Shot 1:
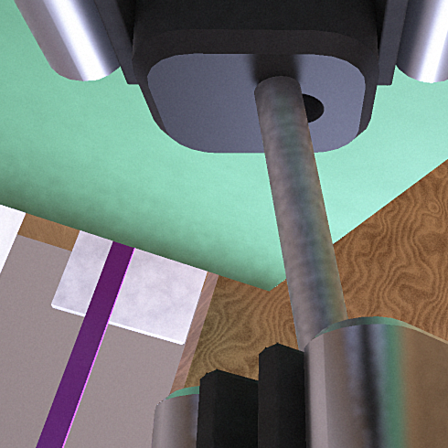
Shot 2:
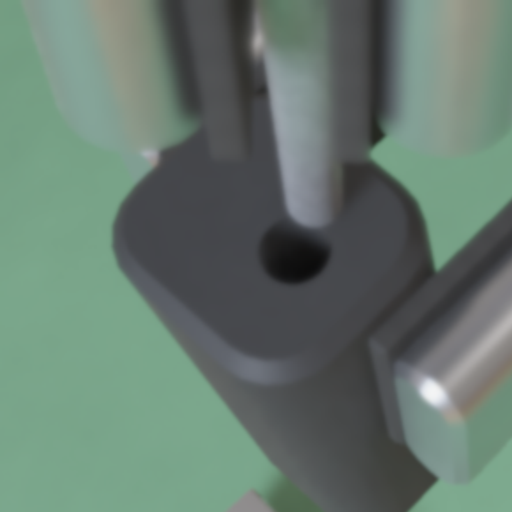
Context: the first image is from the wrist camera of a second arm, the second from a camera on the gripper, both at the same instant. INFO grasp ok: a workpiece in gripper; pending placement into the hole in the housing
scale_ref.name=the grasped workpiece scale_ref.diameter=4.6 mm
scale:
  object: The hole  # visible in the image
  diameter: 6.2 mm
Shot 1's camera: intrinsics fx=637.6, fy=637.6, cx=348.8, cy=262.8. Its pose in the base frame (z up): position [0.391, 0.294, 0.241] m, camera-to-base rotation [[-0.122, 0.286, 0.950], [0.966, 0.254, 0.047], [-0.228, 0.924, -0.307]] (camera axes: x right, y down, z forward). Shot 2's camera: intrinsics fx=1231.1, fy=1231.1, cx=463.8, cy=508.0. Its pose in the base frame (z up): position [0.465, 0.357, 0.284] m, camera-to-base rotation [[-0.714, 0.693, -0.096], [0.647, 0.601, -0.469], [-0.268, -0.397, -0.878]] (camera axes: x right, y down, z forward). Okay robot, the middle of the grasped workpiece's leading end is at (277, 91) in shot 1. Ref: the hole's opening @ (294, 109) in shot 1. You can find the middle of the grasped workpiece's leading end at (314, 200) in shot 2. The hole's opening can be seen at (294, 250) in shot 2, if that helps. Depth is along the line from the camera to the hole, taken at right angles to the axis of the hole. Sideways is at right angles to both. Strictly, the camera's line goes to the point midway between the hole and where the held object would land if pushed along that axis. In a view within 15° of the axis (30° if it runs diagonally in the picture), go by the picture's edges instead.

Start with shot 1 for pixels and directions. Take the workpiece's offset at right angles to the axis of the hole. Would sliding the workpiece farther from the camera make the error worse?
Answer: No
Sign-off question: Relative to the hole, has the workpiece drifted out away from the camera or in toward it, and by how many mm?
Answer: In toward the camera, 4.2 mm
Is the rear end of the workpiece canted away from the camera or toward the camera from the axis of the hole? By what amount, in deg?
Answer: toward, 3 degrees
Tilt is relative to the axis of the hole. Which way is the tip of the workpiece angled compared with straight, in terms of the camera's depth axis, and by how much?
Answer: Away from the camera, 3°
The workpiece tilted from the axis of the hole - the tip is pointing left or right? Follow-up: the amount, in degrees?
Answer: left, 9 degrees
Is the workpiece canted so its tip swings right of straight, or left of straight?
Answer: Left
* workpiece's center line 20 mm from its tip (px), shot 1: (313, 279)
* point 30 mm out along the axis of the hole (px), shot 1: (299, 398)
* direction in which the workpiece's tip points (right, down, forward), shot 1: [-0.20, -0.92, 0.34]
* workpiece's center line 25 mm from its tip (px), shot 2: (299, 35)
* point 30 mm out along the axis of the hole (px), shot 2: (194, 25)
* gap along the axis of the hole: 0.5 mm
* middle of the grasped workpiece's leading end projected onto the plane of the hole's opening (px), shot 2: (315, 203)
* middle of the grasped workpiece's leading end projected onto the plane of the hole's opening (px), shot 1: (277, 86)
